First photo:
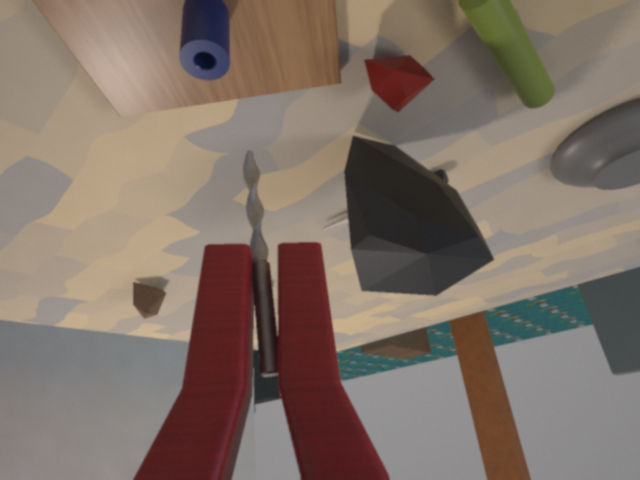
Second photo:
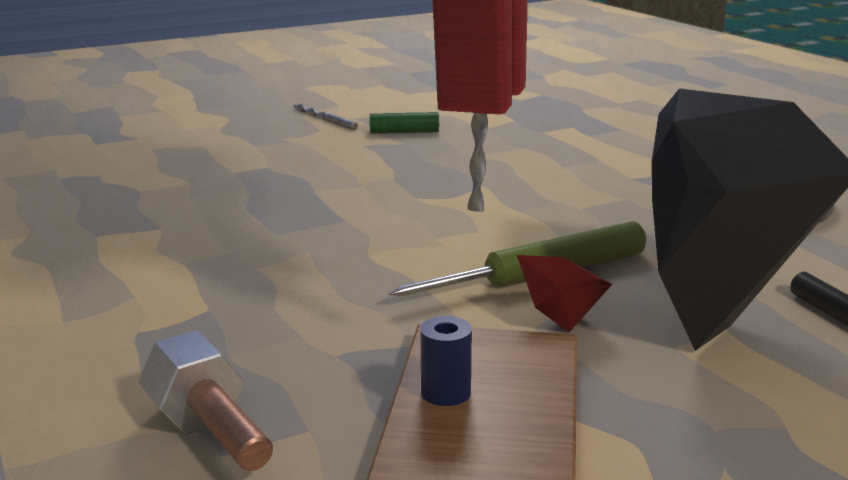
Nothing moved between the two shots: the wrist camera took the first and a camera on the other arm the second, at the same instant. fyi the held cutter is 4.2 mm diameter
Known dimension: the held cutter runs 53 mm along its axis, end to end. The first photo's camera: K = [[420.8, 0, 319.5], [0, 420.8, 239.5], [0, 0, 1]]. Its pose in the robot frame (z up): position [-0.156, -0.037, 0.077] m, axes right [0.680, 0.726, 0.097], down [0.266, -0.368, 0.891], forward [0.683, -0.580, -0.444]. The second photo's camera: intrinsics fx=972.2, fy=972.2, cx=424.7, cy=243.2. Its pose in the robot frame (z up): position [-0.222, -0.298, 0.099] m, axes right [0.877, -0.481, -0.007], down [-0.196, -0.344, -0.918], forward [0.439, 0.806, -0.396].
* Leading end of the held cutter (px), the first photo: (249, 155)
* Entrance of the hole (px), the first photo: (204, 61)
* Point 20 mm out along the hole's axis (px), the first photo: (203, 117)
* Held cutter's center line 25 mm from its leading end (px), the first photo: (258, 245)
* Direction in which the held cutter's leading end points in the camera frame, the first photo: [-0.15, -0.89, 0.42]
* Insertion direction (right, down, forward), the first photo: [-0.10, -0.89, 0.44]
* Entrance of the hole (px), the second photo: (446, 328)
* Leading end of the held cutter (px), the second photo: (475, 210)
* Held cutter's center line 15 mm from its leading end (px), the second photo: (478, 152)
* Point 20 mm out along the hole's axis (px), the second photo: (446, 256)
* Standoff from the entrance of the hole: 28.7 mm
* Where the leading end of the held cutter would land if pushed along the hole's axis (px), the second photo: (474, 311)
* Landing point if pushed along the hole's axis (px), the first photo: (247, 73)
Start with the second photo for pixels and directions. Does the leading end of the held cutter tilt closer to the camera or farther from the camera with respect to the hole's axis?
Closer
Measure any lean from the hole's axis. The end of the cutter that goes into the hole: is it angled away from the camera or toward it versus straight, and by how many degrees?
Toward the camera, 3°
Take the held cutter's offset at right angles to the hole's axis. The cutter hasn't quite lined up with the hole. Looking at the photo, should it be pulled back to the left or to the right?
It should be pulled back to the left.
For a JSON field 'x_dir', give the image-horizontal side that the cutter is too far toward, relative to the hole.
right
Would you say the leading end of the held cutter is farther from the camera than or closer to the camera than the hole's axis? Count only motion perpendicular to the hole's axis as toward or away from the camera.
Farther
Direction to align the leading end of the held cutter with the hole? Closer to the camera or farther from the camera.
Closer
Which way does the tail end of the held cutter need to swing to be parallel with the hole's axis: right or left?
Left
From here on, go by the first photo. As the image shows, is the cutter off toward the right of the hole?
Yes
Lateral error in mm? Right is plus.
11.4 mm
